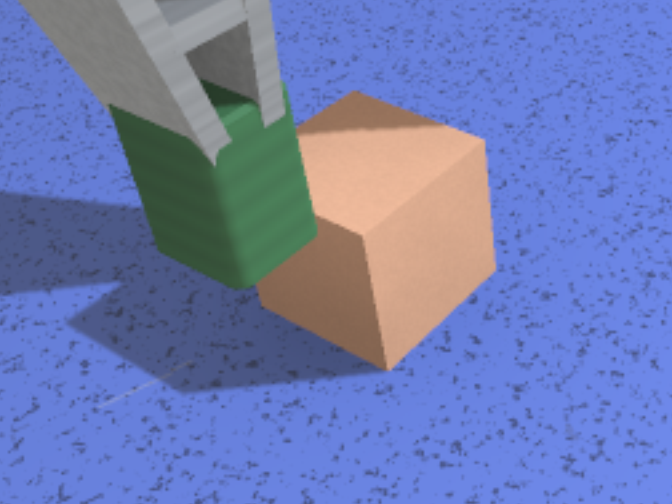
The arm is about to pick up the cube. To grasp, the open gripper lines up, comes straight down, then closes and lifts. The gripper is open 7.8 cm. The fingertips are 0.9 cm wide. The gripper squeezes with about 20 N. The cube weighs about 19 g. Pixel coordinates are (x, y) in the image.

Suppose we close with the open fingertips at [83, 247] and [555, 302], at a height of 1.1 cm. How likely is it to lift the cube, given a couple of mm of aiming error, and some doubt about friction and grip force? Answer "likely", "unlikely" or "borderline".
borderline
